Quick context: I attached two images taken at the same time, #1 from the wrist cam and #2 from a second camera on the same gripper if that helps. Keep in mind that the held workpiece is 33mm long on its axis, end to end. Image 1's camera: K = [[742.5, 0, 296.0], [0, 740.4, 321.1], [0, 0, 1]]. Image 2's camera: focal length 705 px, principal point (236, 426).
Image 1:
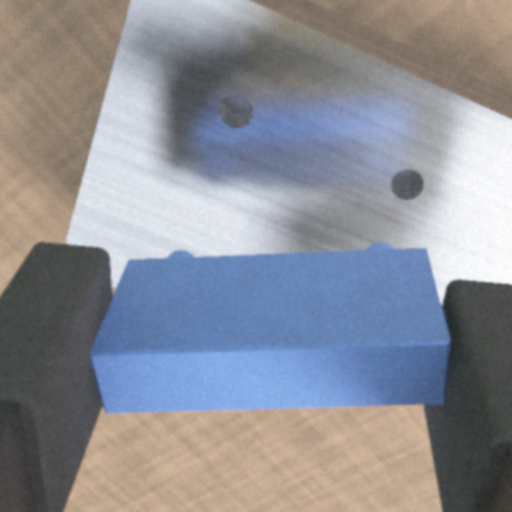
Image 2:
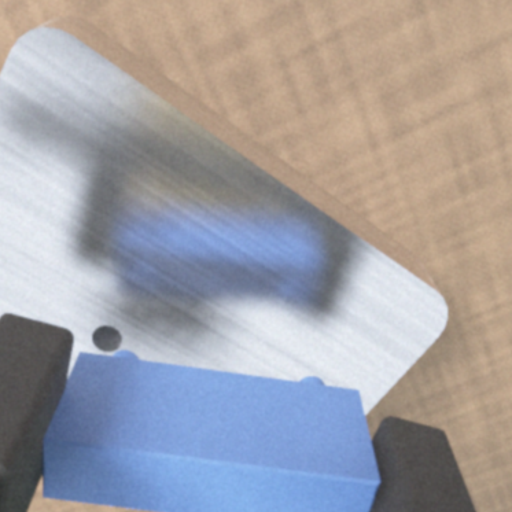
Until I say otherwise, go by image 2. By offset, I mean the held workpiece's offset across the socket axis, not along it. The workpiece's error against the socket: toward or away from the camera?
Toward

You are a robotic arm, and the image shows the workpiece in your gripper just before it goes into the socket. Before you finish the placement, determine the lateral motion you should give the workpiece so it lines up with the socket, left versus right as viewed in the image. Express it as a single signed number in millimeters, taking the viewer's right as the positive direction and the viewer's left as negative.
-7.7 mm

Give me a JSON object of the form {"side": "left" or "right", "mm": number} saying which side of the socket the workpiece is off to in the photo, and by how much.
{"side": "right", "mm": 7.7}

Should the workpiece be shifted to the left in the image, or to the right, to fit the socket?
It should be shifted to the left.

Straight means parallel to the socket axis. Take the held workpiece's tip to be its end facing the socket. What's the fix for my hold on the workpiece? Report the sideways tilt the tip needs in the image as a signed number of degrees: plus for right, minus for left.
-2.5°

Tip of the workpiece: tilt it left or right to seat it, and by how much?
Left by 2.5°

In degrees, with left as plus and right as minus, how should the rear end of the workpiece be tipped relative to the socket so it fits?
-2.5°

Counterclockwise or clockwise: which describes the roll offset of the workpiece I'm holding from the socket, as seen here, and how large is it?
Counterclockwise, 25.9°.

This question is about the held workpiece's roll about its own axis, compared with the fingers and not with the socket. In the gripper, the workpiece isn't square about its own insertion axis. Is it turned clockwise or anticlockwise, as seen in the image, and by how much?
anticlockwise, 8.3°

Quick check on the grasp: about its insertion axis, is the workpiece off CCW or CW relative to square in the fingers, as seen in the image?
CCW
